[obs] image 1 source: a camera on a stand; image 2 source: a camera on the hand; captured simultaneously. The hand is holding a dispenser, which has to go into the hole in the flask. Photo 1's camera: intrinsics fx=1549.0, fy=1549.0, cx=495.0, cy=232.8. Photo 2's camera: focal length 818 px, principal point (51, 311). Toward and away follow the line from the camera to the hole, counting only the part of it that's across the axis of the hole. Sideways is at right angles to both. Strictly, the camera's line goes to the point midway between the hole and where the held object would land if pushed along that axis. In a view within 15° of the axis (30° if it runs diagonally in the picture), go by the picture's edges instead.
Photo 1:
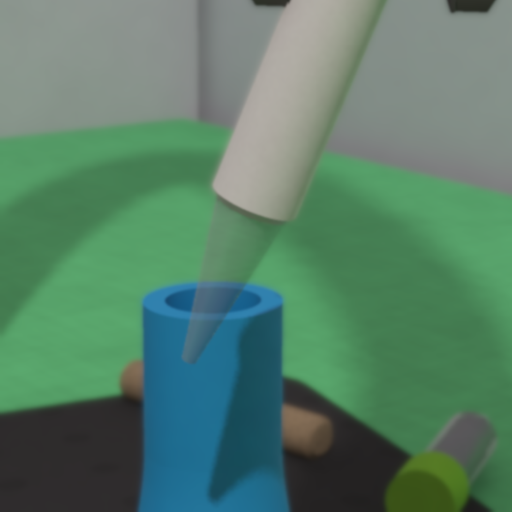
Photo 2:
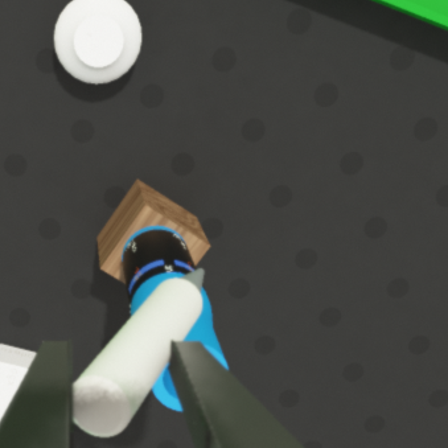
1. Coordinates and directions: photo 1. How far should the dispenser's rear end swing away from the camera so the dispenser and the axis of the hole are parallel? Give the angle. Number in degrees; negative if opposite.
4
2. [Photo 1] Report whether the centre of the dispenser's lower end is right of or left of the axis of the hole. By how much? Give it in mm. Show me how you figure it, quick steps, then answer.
Tip at (188, 360), hole at (213, 299)
Gap along the axis ≈ 0.5 mm
Pushed straight in, it lands at (188, 364)
Its miss has a component of 24.7 px left
Scale that way ≈ 8.07 px/mm
Offset = 24.7 / 8.07 = 3.1 mm
Answer: Left, 3.1 mm
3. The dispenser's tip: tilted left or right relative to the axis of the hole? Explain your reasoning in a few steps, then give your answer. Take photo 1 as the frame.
Tip at (188, 360)
30 mm back along its center line: (284, 129)
If it were straight, that would be at (186, 107)
The difference has a component of 96.7 px right
At about 8.96 px/mm, that's 96.7 / 8.96 = 10.8 mm
Its rear end leans asin(10.8 / 30) = 21° that way, so its tip points left
Answer: Left
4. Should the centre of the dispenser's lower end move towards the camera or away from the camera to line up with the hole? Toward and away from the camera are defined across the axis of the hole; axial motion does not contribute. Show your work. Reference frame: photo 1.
Photo 1: tip at (188, 360), hole at (213, 299)
Photo 2: tip at (200, 271), hole at (189, 377)
Let g be the gap along the axis, d the offset away from photo 1's camera, and s the offset to the right in photo 1
s ≈ -3.1 mm
In photo 1 it looks -7.1 mm out along the axis: 0.96 g + 0.28 d = -7.1
In photo 2 it looks -22.3 mm out along the axis: 0.49 g + 0.85 d - 0.19 s = -22.3
Solving: g = 0.6 mm, d = -27.2 mm
Answer: Away
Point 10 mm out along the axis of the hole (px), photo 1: (213, 227)
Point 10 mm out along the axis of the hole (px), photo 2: (195, 398)
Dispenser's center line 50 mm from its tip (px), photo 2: (135, 357)
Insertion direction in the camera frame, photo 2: [0.02, -0.40, 0.92]
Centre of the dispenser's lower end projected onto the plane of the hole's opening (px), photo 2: (200, 271)
